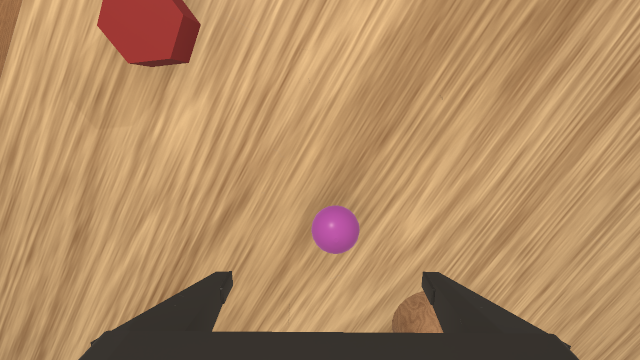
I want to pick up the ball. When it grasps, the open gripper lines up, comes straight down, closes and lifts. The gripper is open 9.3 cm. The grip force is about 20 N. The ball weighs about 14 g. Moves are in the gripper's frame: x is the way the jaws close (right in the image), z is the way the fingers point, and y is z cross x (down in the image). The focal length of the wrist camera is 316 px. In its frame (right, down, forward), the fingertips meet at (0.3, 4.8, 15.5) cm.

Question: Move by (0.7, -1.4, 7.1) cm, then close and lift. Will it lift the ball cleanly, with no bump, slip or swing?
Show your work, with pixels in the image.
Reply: Open fingertips: (269, 203) and (402, 203)
Their height above the table: 2.3 cm
Way in: clear.
Between the pads: nothing. They close 0.1 cm to the side of it.
Answer: No.

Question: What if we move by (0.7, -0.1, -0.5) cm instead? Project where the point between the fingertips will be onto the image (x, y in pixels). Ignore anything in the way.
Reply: (342, 283)

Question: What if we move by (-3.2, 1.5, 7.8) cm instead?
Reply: (283, 236)

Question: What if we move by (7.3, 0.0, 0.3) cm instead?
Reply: (473, 275)

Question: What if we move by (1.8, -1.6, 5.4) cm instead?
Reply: (353, 209)
